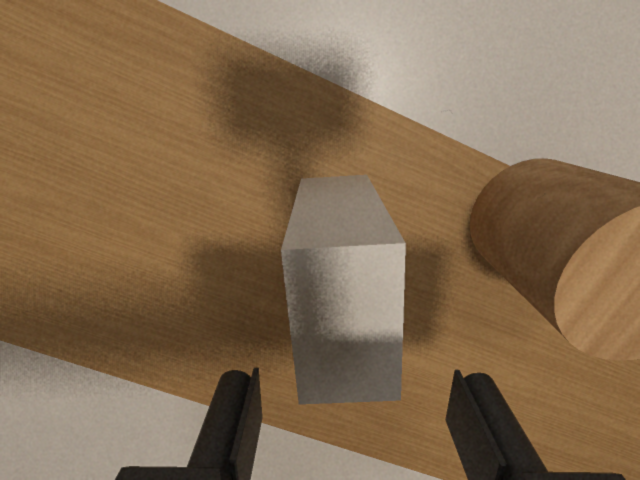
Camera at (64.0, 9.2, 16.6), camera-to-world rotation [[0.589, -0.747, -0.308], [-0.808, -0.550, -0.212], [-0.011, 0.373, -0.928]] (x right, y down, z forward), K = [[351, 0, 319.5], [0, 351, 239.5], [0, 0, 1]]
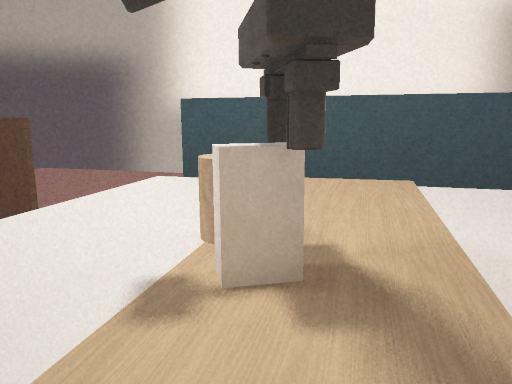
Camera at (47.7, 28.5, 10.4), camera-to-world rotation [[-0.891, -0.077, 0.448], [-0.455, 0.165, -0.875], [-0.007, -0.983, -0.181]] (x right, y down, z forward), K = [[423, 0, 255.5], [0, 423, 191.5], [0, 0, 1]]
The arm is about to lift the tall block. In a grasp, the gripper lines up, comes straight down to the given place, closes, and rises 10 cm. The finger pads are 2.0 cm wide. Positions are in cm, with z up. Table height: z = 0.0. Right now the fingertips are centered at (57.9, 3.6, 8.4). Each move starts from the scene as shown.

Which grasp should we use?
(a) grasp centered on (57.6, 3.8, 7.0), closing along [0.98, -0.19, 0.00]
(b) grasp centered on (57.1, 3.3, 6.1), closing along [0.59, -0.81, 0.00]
(b)

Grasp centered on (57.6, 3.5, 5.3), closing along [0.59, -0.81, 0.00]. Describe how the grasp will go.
It's held firmly, and lifts cleanly.

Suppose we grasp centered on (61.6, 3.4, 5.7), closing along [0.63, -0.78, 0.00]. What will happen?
A finger hits the tall block on the way in.

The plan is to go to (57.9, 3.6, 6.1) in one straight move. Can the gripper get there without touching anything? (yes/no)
yes

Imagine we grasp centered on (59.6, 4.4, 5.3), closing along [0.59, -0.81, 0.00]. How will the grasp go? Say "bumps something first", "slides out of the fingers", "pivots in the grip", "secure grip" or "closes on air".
secure grip

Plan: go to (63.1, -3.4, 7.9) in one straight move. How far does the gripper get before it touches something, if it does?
About 1.2 cm

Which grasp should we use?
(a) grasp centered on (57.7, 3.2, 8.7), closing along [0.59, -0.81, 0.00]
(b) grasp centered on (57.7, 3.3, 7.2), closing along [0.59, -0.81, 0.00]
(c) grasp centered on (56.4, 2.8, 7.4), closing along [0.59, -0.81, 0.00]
(b)

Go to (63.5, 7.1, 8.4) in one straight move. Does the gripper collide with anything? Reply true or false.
false
